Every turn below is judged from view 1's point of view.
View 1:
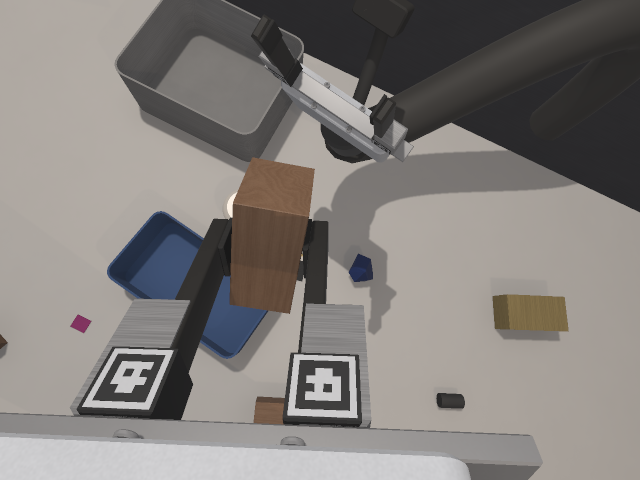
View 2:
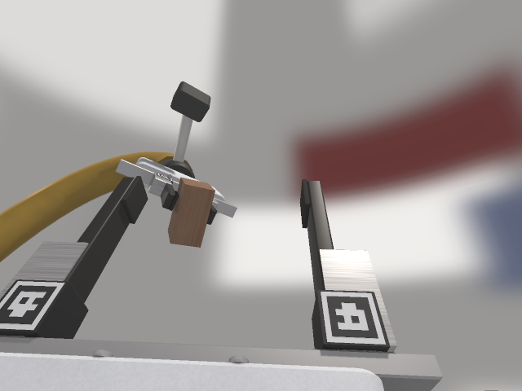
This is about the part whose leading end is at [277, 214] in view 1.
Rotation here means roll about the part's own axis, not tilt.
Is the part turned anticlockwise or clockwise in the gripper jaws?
clockwise
